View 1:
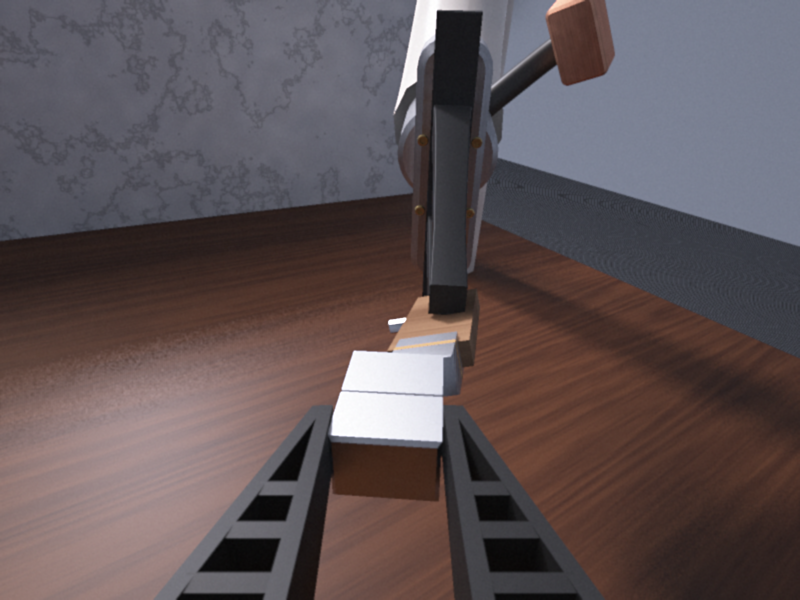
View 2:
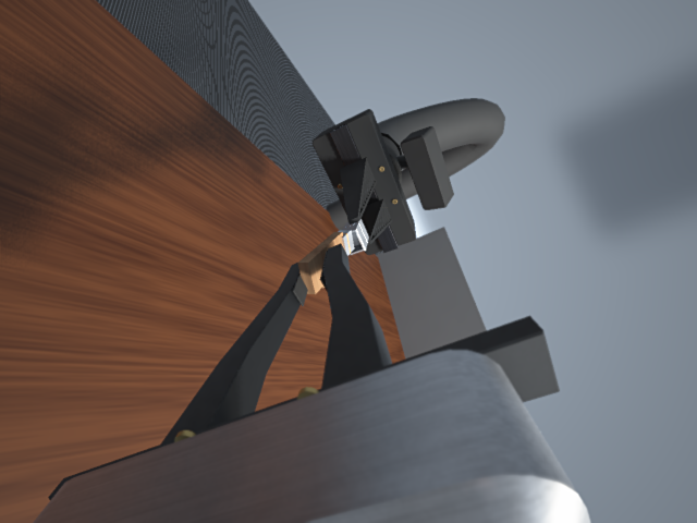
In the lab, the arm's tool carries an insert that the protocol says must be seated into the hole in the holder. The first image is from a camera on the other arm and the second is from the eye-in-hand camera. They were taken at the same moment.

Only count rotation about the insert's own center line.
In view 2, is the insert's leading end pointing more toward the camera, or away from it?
away
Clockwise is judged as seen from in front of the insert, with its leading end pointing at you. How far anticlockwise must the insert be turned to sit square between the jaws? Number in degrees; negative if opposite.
-16.7
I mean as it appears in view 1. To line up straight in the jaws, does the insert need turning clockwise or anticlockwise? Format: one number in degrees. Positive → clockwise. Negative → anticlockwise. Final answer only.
+16.7
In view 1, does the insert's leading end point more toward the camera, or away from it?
toward
